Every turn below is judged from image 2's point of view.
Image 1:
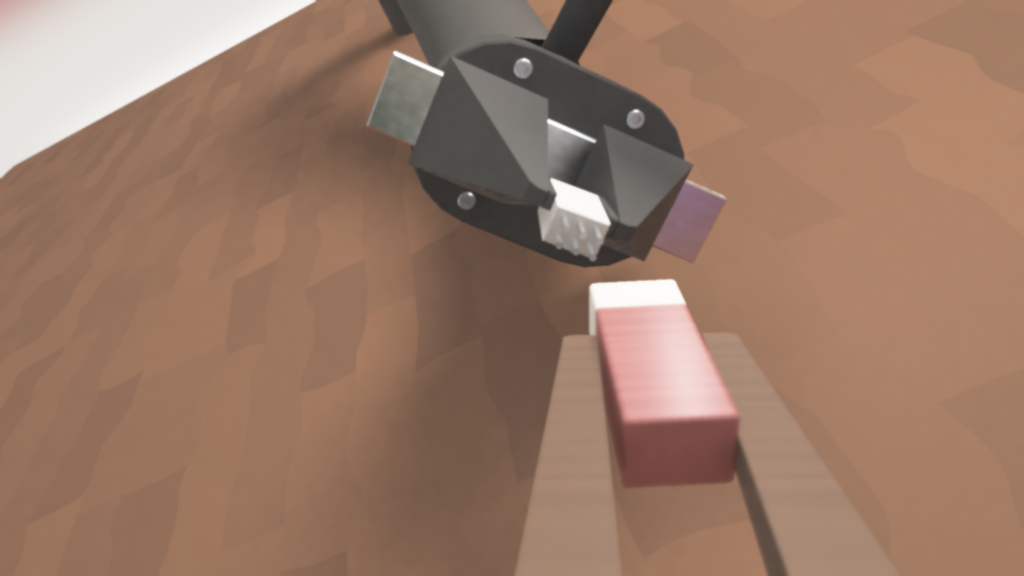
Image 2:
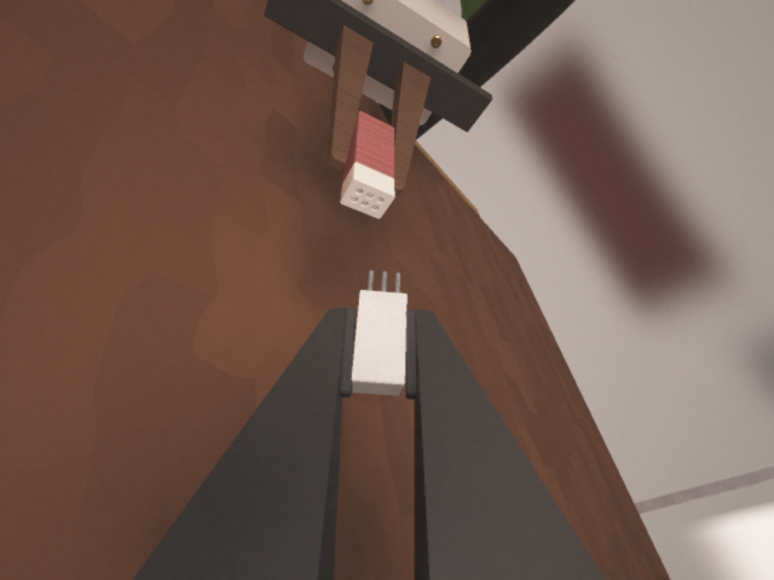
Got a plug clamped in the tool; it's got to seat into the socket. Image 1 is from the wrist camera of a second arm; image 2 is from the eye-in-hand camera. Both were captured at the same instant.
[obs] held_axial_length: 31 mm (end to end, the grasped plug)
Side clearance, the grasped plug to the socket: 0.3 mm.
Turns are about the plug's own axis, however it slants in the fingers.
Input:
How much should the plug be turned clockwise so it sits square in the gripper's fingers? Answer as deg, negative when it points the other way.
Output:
-3
